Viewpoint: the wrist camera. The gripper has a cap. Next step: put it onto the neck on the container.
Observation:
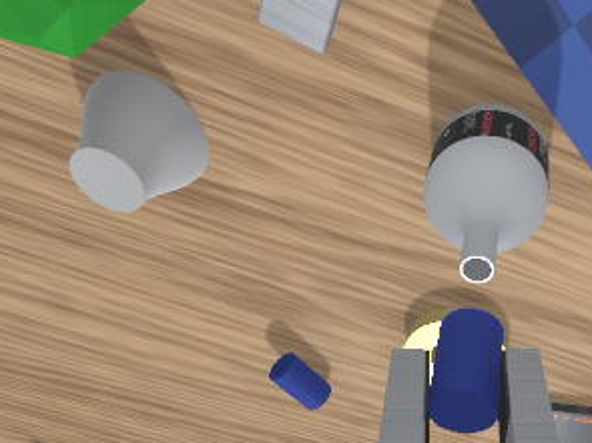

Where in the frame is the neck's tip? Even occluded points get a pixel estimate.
(476,269)
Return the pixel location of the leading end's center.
(471,331)
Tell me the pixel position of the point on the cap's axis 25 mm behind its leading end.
(463,406)
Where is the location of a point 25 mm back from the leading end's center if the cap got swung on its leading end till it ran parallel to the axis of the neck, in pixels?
(462,405)
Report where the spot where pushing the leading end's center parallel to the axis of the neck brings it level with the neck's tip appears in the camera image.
(477,277)
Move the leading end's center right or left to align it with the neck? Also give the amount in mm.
Left, 0.5 mm
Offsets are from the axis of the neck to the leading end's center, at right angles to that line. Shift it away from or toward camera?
Toward
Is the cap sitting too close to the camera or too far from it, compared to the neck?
Too far
